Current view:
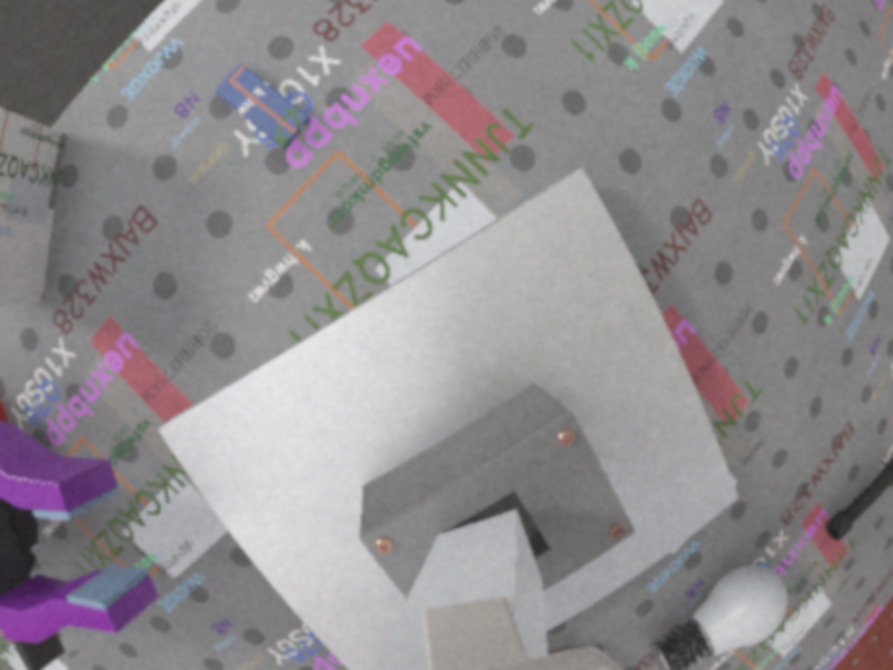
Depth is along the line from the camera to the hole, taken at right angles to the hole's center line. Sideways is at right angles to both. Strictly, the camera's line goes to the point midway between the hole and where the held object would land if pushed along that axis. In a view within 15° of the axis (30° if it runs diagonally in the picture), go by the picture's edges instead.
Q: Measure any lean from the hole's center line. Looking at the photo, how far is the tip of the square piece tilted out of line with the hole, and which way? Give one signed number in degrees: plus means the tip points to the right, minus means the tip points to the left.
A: 10°
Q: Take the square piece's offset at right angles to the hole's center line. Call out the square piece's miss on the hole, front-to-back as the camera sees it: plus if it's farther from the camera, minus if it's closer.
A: -1.3 mm
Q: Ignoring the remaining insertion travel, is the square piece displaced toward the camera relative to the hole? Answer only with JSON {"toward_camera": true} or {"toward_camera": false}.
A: {"toward_camera": true}
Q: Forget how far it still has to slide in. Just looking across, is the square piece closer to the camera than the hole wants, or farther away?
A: closer
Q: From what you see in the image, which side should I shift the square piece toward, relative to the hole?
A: The right
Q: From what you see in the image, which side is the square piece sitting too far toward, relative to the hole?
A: The left
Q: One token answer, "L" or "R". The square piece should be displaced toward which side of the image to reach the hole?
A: R
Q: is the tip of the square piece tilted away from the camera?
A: yes
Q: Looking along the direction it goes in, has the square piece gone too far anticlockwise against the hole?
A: No
